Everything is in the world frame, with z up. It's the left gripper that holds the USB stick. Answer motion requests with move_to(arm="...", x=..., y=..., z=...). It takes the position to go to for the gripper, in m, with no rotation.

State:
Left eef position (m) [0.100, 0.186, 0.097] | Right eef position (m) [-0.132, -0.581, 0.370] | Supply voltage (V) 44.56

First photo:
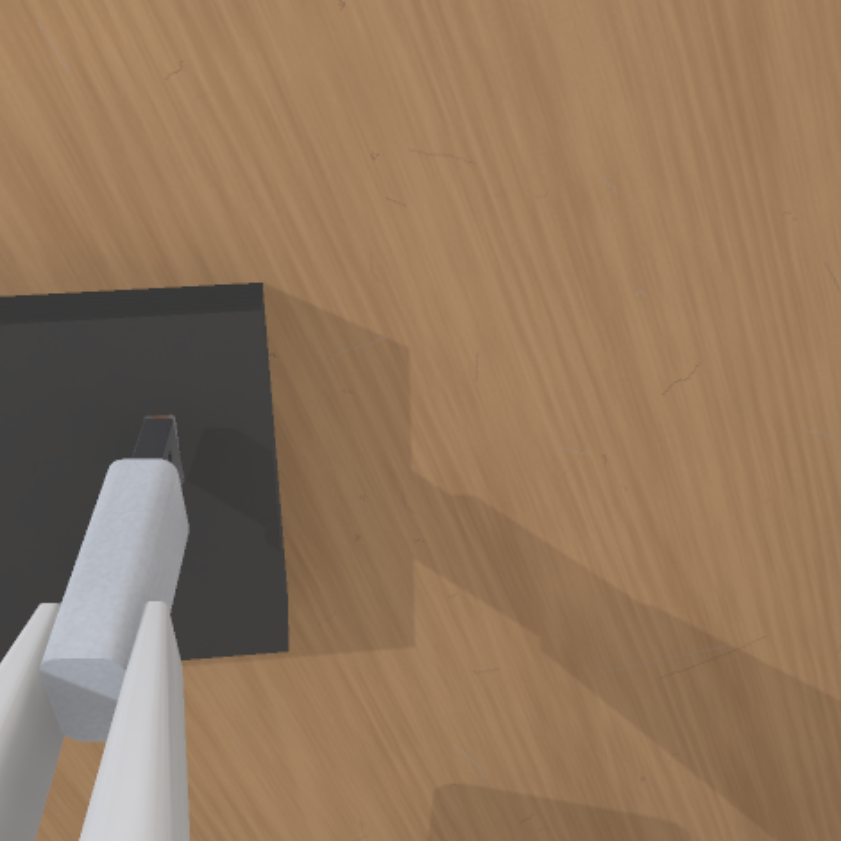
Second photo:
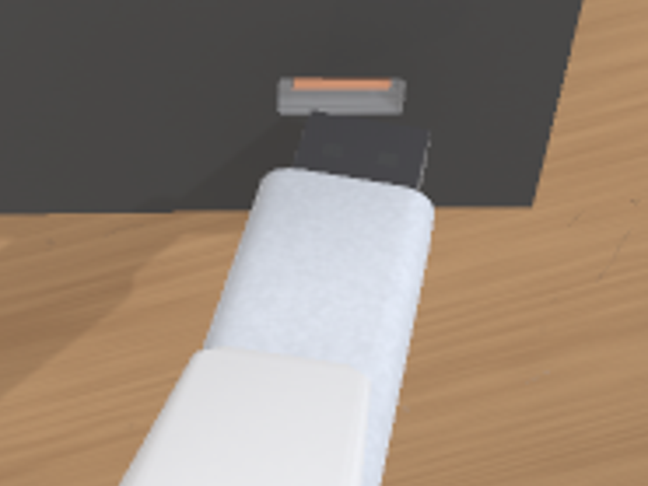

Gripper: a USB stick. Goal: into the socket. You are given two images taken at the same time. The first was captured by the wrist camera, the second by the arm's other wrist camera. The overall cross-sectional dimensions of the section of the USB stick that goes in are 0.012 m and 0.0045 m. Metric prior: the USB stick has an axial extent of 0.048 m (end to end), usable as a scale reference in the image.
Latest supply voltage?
44.56 V

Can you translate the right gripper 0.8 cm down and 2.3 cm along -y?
move_to(arm="right", x=-0.132, y=-0.604, z=0.362)
